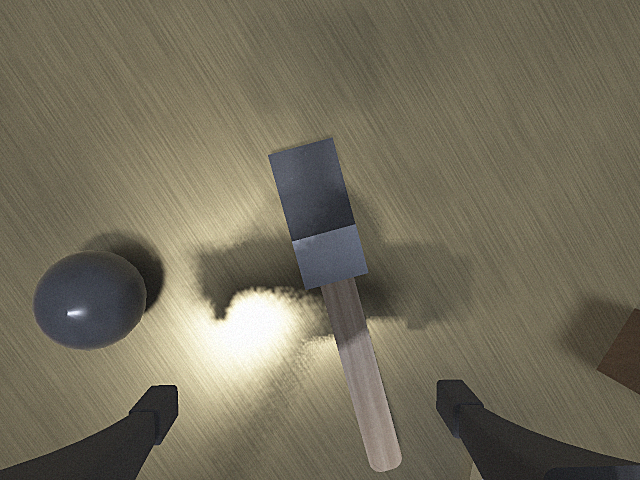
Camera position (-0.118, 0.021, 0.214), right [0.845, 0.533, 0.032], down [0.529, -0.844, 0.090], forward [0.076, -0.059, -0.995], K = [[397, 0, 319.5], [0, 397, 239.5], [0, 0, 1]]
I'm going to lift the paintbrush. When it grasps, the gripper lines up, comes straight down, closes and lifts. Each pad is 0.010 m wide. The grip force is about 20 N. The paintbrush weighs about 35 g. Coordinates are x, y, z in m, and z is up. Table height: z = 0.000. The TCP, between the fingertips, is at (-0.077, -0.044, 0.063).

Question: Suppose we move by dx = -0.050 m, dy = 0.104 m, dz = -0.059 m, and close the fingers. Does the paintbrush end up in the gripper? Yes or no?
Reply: No

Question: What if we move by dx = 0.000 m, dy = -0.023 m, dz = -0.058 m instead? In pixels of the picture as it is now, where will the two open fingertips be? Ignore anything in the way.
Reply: (190, 383) and (378, 379)
